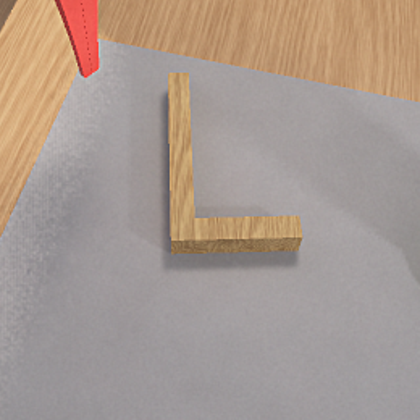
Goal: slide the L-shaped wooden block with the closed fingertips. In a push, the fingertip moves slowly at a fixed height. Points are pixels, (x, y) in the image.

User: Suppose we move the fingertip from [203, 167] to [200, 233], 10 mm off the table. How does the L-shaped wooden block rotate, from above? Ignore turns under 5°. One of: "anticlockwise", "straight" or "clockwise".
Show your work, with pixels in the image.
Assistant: In the image, it goes mostly down.
The center of mass is at [201, 181].
The push's line passes through the center of mass.
Pushing down, through the center of mass, slides it with almost no turn.
Answer: straight
